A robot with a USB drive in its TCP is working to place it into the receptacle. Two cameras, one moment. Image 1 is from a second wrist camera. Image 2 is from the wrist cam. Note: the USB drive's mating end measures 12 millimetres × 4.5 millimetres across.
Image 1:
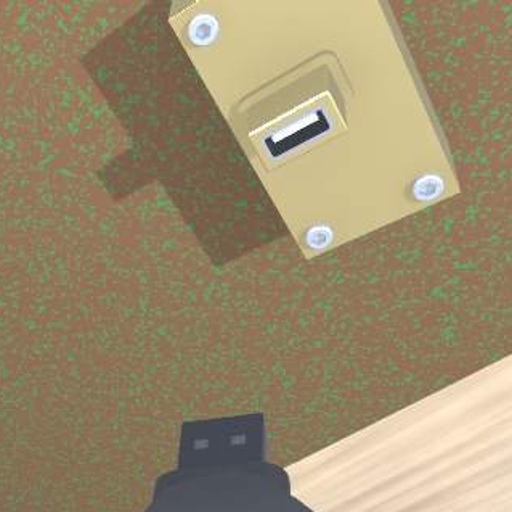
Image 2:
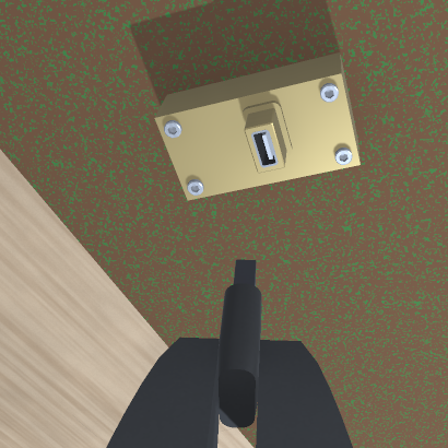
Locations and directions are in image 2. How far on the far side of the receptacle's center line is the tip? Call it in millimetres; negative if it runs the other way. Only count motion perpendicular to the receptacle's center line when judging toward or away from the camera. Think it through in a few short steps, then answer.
Image 2: tip at [245, 280], receptacle at [264, 149]
Image 1: tip at [224, 427], receptacle at [296, 134]
Let g be the gap along the axis, d the offset away from image 2's camera, and s the offset to the right in image 2
s ≈ 0.9 mm
In image 2 it looks 29.6 mm out along the axis: 0.45 g + 0.89 d = 29.6
In image 1 it looks -11.3 mm across the axis (right is positive): 1.0 d + 0.03 s = -11.3
Solving: g = 88.2 mm, d = -11.3 mm
Answer: -11.3
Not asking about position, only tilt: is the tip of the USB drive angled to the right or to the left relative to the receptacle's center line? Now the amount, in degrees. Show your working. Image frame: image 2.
Tip at [245, 280]
30 mm back along its center line: [238, 380]
If it were straight, that would be at [229, 378]
The difference has a component of 9.1 px to the right
At about 5.33 px/mm, that's 9.1 / 5.33 = 1.7 mm
Its tail end leans asin(1.7 / 30) = 3° that way, so its tip points to the left
Answer: Left, 3°
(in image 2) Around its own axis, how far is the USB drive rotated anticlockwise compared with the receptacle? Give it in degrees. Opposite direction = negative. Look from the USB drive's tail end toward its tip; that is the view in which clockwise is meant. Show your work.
Across its tip, its midline runs from [235, 280] to [255, 280]
Matched to the receptacle, that would run from [236, 282] to [255, 278]
So it's rolled about 17° clockwise
Answer: -17
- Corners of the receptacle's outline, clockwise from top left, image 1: [263, 139], [320, 108], [330, 128], [273, 158]
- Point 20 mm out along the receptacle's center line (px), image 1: [297, 183]
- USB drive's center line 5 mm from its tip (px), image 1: [222, 450]
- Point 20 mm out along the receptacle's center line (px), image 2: [260, 176]
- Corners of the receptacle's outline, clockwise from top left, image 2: [253, 134], [266, 131], [276, 163], [262, 165]
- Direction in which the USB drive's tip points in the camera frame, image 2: [0.01, -0.60, 0.80]
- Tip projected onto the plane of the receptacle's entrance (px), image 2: [272, 119]
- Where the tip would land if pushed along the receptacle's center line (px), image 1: [240, 137]
